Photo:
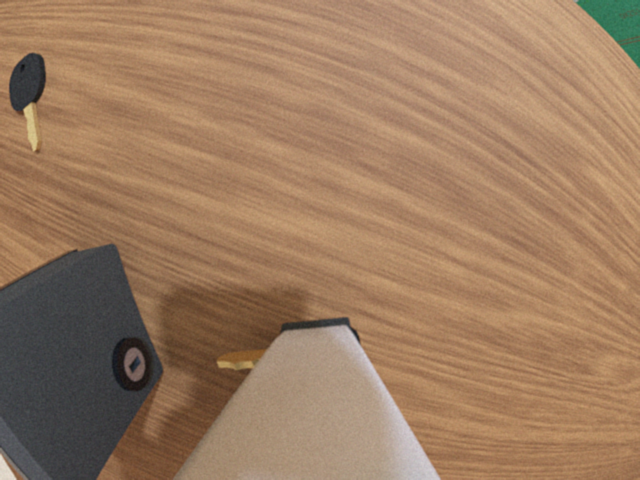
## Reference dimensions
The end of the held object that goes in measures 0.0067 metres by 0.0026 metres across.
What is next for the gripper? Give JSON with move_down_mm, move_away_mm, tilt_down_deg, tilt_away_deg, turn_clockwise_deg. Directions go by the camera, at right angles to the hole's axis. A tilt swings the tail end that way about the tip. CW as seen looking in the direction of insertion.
{"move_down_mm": 0.3, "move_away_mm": 2.6, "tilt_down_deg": 1, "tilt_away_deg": 1, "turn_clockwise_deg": 1}
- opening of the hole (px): [134, 364]
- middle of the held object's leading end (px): [218, 362]
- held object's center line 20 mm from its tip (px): [277, 357]
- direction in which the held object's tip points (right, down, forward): [-0.98, 0.17, 0.10]
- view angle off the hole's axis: 51°
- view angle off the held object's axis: 65°

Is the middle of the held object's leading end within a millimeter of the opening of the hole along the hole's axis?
no
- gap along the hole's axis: 37 mm
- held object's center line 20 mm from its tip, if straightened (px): [277, 358]
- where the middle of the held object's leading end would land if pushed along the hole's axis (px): [130, 363]
